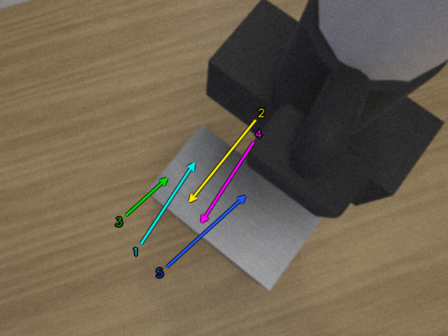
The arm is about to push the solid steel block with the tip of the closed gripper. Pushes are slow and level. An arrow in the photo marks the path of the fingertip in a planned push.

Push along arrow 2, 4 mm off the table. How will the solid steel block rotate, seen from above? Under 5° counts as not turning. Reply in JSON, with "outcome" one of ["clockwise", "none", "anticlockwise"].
{"outcome": "anticlockwise"}
